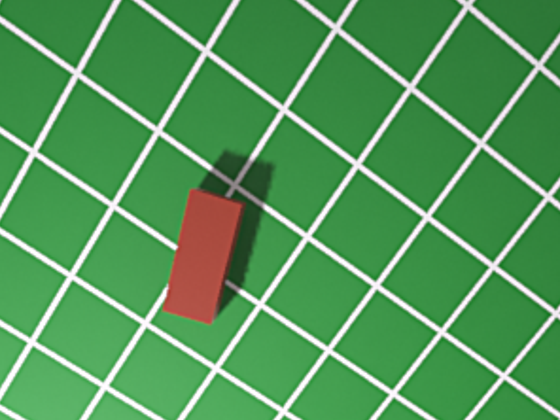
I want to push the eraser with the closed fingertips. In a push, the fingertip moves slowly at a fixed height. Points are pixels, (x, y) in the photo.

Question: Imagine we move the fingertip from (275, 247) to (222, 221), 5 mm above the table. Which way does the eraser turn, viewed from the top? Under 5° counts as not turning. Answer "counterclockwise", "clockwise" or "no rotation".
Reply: counterclockwise
